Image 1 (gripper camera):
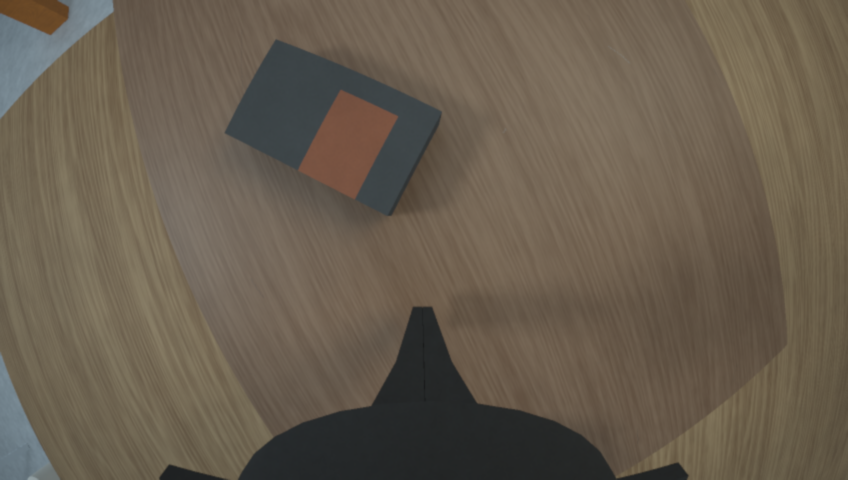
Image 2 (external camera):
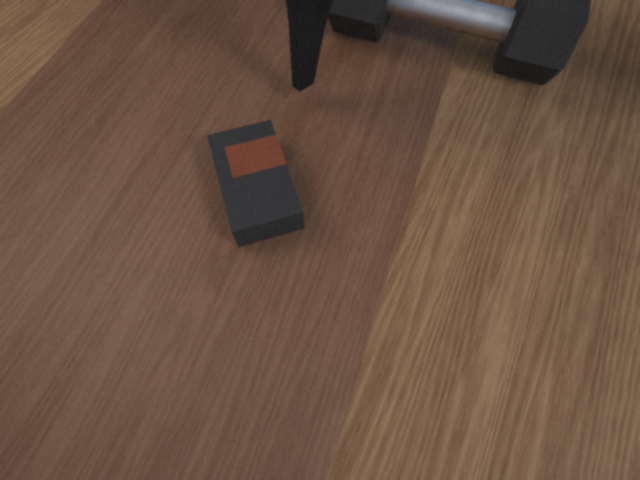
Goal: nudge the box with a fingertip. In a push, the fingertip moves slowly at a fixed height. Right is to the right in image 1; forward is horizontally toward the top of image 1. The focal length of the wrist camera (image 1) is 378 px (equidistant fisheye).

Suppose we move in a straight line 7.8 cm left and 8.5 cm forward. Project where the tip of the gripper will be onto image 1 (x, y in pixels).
(249, 131)

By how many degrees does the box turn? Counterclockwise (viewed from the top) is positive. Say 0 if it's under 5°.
-13

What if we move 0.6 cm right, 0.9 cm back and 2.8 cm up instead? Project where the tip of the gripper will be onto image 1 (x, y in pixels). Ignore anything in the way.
(438, 366)
